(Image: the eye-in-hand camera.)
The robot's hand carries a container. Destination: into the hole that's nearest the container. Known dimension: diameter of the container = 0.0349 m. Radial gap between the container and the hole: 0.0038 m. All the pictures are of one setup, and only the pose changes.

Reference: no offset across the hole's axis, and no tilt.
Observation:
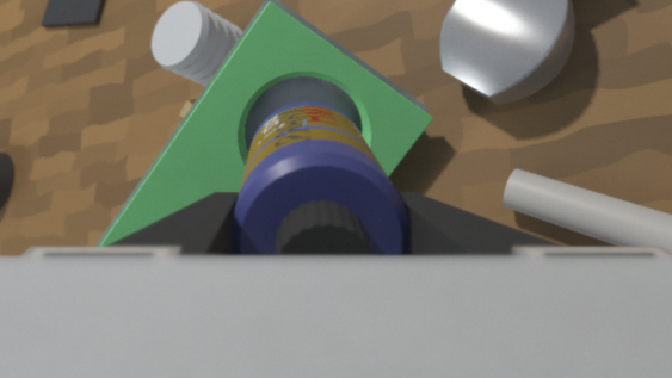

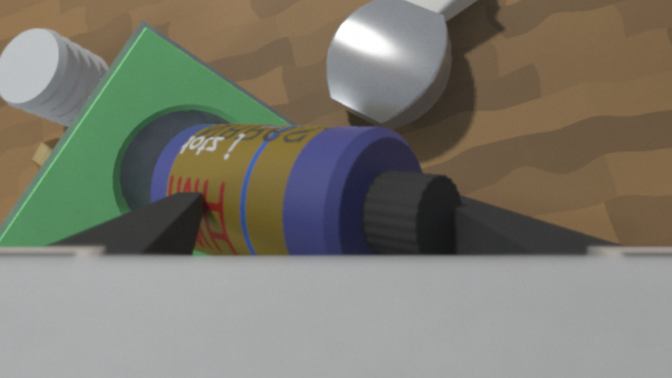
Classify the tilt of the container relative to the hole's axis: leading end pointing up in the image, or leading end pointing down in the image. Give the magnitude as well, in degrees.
down, 6 degrees
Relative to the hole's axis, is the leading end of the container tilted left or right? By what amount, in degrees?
left, 29 degrees
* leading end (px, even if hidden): (201,185)
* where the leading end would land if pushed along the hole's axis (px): (193,171)
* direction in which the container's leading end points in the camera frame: [-0.70, 0.02, 0.71]
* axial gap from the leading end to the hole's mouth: 18 mm

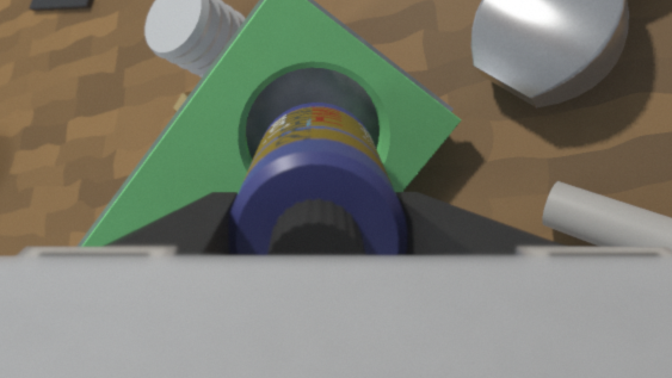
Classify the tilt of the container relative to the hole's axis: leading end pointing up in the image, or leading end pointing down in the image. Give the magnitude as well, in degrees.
0 degrees
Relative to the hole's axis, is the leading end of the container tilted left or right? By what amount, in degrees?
right, 3 degrees
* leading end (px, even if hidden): (317,158)
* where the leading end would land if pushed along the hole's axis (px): (316,155)
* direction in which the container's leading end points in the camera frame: [0.06, -0.15, 0.99]
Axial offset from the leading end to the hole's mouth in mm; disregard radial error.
Can't tell exactly from nearly end-on: about 0 to 7 mm. A side view would help.
